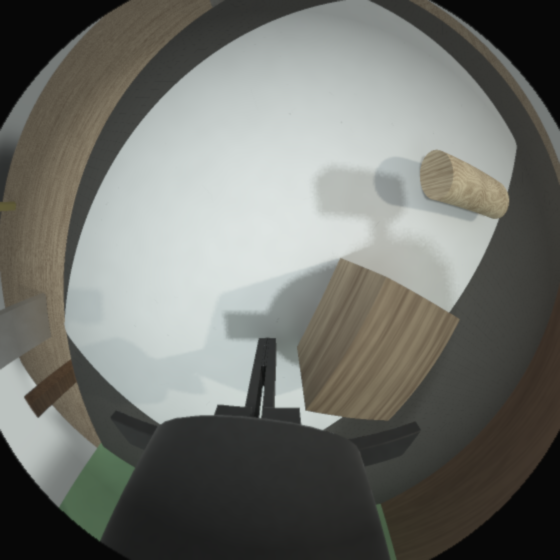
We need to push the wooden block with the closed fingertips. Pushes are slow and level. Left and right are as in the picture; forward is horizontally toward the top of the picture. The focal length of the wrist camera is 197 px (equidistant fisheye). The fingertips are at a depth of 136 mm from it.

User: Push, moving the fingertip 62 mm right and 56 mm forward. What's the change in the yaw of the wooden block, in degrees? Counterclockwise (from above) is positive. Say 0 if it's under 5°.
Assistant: -19

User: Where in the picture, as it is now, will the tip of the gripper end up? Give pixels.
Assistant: (360, 269)
